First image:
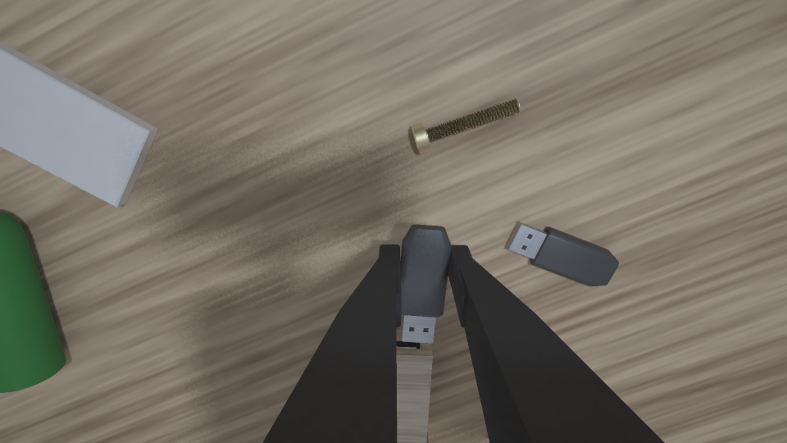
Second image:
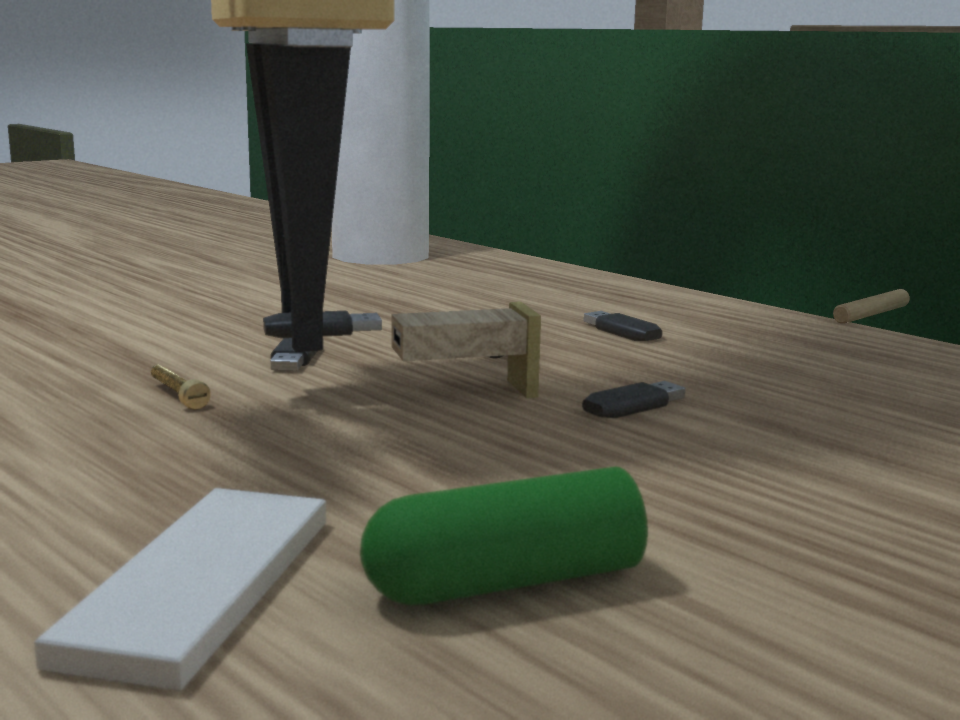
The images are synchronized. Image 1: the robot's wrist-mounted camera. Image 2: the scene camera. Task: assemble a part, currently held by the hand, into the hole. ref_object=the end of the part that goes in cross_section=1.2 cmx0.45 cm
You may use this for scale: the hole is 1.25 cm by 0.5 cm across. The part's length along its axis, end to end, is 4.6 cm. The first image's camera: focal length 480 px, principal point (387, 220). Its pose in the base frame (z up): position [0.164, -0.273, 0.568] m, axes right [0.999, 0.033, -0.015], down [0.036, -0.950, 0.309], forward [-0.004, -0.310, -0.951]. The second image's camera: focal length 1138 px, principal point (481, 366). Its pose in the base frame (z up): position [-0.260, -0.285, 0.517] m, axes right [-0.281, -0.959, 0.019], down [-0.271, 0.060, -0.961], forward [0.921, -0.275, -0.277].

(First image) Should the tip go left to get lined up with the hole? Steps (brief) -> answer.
Tip at (417, 339), hole at (404, 344)
Gap along the axis ≈ 6.2 mm
Pushed straight in, it lands at (416, 353)
Its miss has a component of 12.5 px right
Scale that way ≈ 2.55 px/mm
Offset = 12.5 / 2.55 = 4.9 mm
Final answer: Yes
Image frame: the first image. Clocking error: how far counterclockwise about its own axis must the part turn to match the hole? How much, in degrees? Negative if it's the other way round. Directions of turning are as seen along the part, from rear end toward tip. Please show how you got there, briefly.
Across its tip, its midline runs from (401, 338) to (432, 340)
Matched to the hole, that would run from (401, 338) to (432, 340)
So it's rolled about 0°
Final answer: 0
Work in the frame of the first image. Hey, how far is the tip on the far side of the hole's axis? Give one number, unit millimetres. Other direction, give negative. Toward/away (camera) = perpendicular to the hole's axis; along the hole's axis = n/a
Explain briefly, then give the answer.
The first image: tip at (417, 339), hole at (404, 344)
The second image: tip at (379, 321), hole at (397, 337)
Let g be the gap along the axis, d the offset away from the first image's camera, and s the offset to the right in the first image
s ≈ 4.9 mm
In the first image it looks 2.2 mm out along the axis: 0.84 g + 0.54 d - 0.01 s = 2.2
In the second image it looks -6.8 mm across the axis (down is positive): 0.95 d - 0.32 s = -6.8
Solving: g = 6.2 mm, d = -5.5 mm
Final answer: -5.5
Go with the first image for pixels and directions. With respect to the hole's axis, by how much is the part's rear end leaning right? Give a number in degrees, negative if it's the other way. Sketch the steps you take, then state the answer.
Tip at (417, 339)
30 mm back along its center line: (424, 267)
If it were straight, that would be at (421, 267)
The difference has a component of 2.7 px right
At about 2.76 px/mm, that's 2.7 / 2.76 = 1.0 mm
Its rear end leans asin(1.0 / 30) = 2° that way, so its tip points left
Final answer: 2
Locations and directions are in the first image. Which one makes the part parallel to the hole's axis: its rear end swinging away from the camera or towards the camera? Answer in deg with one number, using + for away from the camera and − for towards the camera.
0
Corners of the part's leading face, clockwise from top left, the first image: (401, 335), (432, 337), (433, 344), (401, 341)
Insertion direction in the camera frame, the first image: [-0.03, 0.95, 0.31]
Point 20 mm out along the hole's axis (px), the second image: (347, 340)
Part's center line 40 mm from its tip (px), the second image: (278, 325)
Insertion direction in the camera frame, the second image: [0.96, -0.06, 0.28]
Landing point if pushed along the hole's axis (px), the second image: (394, 320)
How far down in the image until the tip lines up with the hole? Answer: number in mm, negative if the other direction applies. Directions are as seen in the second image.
6.8
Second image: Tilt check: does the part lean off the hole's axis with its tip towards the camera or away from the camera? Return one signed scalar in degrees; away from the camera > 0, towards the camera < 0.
-2
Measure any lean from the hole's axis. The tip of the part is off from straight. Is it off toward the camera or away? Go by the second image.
toward
